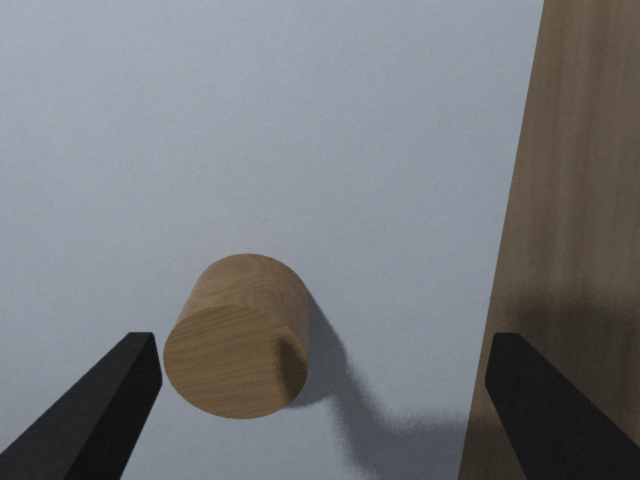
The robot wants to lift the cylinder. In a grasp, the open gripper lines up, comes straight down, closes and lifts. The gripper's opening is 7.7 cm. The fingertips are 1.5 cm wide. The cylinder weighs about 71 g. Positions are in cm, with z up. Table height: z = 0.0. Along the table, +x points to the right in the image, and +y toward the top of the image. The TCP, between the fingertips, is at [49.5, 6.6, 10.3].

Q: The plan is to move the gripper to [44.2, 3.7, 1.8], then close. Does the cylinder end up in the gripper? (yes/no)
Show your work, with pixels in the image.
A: Open fingertips: [114, 281] and [290, 282]
Their height above the table: 1.8 cm
Way in: a finger hits the cylinder at [290, 329].
Answer: no
